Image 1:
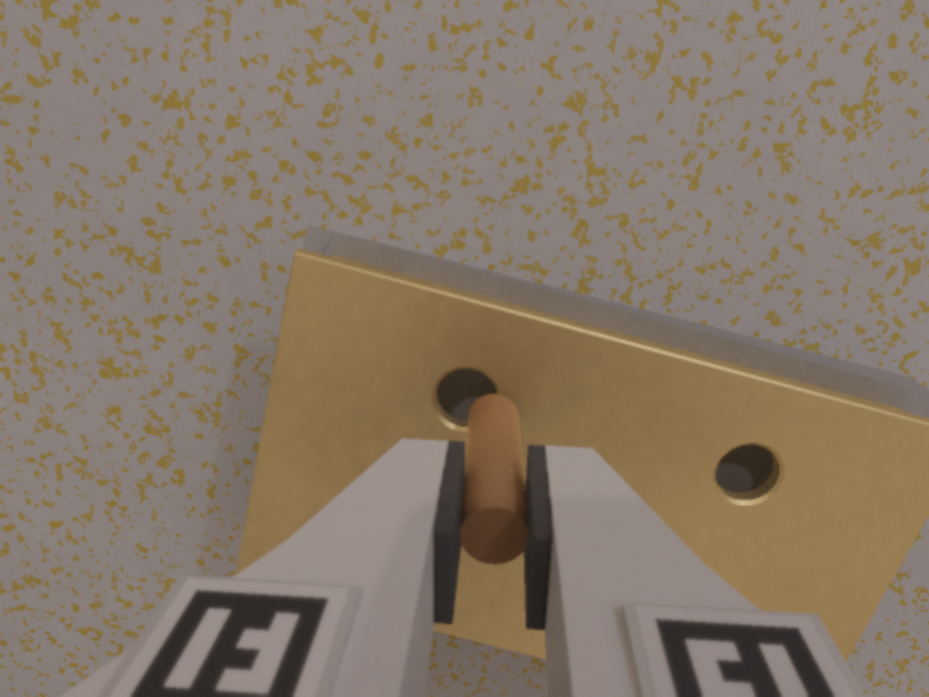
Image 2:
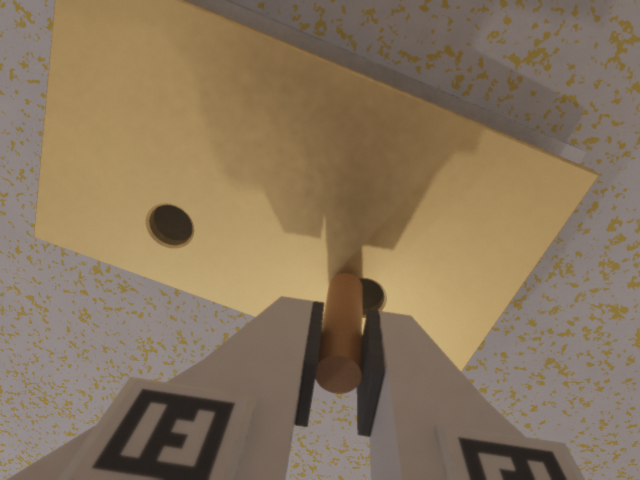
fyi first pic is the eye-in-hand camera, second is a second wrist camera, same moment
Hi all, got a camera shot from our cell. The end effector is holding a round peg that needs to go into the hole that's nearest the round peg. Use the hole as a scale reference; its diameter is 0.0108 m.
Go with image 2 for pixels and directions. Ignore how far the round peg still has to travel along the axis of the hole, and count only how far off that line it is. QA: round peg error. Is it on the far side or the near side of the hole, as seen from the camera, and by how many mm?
Near side, 3.2 mm
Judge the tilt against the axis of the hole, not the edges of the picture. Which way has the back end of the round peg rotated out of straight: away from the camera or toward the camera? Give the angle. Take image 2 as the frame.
Toward the camera, 3°
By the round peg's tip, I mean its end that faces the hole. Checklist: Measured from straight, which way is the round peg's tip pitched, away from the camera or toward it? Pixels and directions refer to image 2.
The tip is pitched 3° away from the camera.
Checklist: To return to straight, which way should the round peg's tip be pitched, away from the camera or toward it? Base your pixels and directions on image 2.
The tip should be pitched 3° toward the camera.
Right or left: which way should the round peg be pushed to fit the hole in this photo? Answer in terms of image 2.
It should be pushed to the right.
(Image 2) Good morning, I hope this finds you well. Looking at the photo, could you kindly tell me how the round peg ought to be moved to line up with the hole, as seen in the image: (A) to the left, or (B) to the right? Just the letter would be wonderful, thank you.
B
